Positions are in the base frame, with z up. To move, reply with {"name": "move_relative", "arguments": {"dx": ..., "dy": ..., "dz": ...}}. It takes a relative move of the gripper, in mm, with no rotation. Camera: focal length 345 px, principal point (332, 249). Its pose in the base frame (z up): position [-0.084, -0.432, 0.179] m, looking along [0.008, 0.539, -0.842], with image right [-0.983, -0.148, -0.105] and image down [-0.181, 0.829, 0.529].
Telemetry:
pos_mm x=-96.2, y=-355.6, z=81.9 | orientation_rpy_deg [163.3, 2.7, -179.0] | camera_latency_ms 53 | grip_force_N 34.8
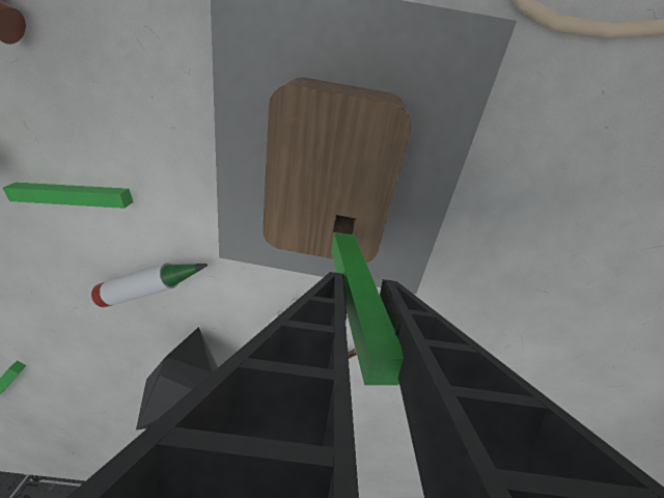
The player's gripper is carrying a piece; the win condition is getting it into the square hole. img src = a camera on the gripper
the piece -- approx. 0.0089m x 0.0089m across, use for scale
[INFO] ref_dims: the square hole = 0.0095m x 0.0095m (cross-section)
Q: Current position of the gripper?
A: x=-96.2, y=-355.6, z=81.9
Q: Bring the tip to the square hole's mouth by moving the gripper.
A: {"name": "move_relative", "arguments": {"dx": 0.7, "dy": 0.0, "dz": -16.4}}
